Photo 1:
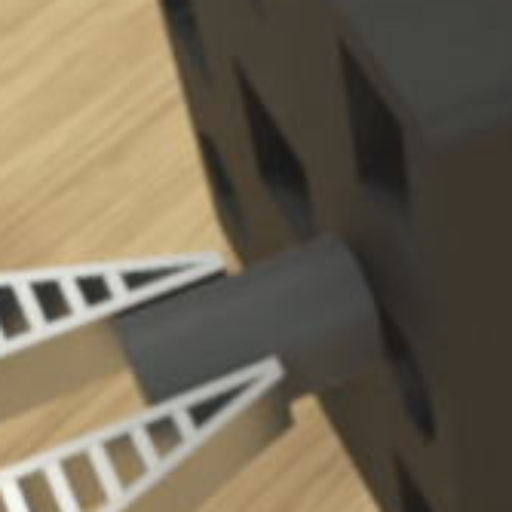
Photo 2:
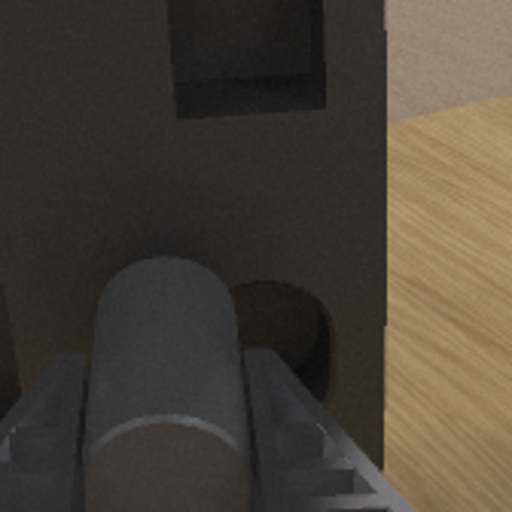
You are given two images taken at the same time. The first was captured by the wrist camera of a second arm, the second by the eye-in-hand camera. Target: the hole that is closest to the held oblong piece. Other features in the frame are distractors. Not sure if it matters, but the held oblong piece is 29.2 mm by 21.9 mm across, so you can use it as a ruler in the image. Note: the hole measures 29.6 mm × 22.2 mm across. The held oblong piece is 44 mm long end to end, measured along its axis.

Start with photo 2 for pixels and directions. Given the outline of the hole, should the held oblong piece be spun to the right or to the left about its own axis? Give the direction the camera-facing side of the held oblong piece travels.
left

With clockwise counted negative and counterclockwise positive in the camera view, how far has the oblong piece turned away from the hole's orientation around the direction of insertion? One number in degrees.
-4°

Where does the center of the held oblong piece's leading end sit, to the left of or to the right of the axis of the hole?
left

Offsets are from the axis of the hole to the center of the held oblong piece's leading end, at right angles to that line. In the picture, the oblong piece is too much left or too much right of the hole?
Too much left

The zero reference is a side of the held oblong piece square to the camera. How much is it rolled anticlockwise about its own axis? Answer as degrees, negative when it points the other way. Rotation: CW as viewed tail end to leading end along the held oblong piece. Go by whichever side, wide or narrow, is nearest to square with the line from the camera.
1

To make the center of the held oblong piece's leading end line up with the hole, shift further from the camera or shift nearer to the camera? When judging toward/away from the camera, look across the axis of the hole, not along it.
further

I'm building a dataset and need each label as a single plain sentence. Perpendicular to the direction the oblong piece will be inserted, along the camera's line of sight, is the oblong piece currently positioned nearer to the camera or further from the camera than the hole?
It is positioned nearer to the camera.
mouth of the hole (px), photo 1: (405, 378)
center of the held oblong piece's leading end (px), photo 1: (360, 299)
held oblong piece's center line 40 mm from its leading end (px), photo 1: (160, 382)
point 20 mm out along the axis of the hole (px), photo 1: (308, 421)
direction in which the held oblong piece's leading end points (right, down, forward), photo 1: [0.89, -0.40, 0.23]
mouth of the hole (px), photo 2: (263, 365)
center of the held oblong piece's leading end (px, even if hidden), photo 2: (166, 336)
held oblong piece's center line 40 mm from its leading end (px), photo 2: (166, 493)
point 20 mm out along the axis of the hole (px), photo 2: (274, 437)
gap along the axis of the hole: 1.4 mm
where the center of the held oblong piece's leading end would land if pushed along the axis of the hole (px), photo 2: (166, 332)
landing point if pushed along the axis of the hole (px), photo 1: (367, 296)

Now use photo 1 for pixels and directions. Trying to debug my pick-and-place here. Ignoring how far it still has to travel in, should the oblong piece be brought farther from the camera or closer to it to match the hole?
Closer
